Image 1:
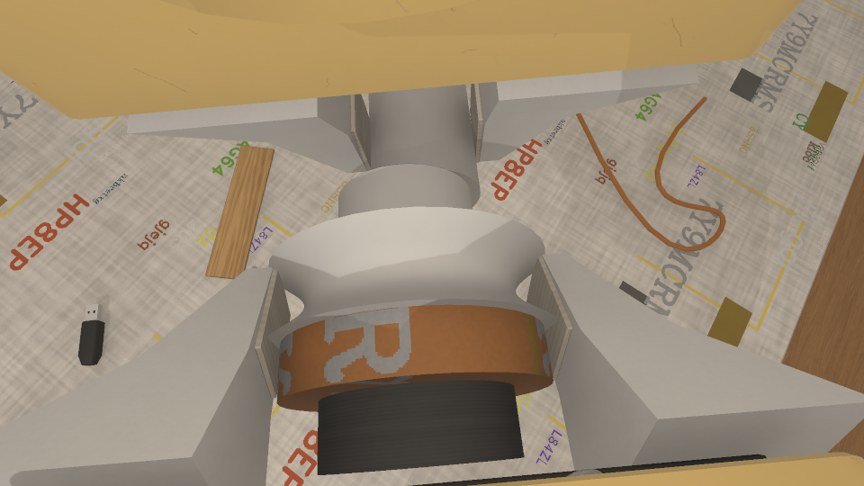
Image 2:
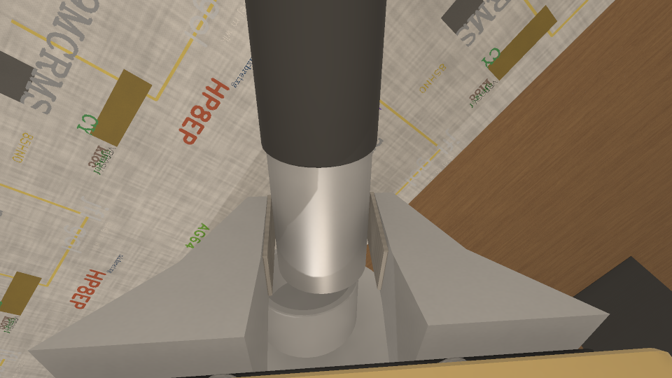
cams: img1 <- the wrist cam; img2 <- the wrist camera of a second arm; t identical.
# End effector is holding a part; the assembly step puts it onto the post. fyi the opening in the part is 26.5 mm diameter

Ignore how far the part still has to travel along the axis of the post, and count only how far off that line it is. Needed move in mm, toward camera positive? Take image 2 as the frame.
-3.5 mm
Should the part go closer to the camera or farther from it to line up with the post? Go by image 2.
Farther
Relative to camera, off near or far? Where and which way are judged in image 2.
Near
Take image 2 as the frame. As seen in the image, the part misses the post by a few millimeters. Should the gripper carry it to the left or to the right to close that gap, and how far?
To the right, 4.8 mm
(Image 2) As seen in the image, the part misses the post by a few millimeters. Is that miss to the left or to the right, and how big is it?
To the left, 4.8 mm
